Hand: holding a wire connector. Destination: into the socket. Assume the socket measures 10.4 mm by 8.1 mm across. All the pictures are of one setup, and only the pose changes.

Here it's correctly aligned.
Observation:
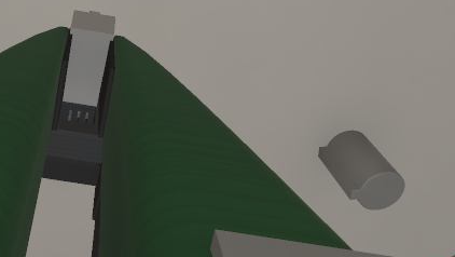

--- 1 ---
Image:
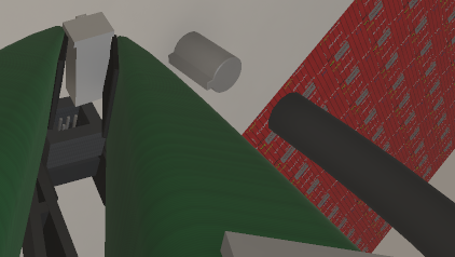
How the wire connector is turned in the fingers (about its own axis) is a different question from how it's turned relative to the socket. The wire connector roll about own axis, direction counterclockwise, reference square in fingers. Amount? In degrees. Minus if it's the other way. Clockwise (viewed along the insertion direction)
29

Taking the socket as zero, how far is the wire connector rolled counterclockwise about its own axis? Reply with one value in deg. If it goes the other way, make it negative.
1

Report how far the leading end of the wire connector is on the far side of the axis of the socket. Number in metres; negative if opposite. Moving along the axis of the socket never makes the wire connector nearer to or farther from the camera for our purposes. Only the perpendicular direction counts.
-0.0004

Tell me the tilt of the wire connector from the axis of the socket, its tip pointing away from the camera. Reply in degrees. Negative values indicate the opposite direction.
5
